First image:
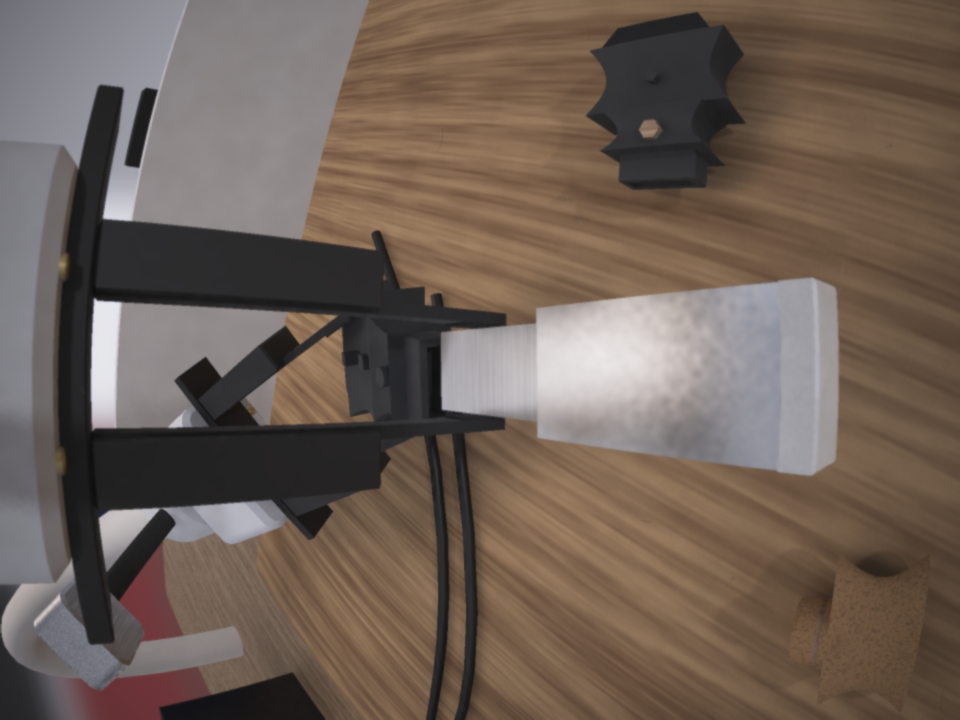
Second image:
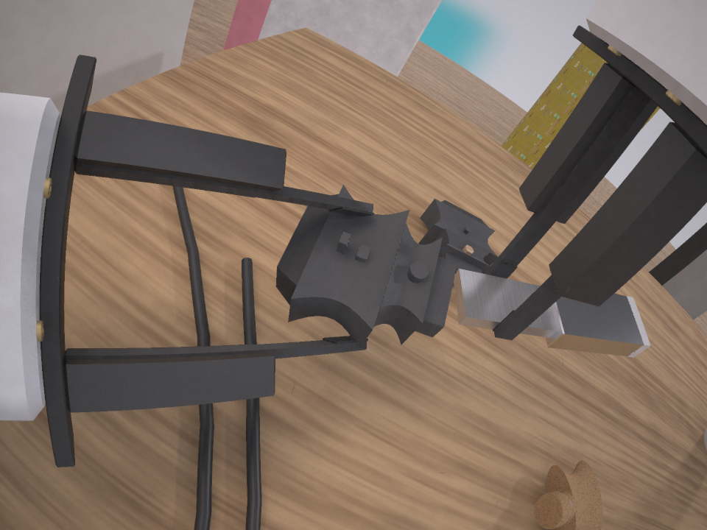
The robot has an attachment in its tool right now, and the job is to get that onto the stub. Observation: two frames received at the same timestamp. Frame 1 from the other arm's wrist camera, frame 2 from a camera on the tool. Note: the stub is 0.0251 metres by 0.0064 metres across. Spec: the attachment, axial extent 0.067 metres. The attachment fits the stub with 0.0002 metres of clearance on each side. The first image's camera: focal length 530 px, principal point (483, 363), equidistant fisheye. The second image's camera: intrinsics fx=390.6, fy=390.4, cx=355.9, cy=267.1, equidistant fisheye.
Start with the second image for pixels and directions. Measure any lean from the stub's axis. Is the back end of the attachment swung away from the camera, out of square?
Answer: Yes

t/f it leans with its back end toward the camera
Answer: false

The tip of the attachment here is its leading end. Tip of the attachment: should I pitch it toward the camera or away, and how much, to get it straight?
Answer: Away, 8°

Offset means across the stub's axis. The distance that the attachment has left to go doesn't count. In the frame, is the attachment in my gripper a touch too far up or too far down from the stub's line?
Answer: down

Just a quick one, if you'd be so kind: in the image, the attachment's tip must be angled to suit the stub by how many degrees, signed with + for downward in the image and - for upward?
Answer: -10°

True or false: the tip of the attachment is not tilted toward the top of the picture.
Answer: True

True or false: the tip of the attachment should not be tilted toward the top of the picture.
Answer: False

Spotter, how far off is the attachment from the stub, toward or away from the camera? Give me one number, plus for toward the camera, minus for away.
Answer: +3.0 mm
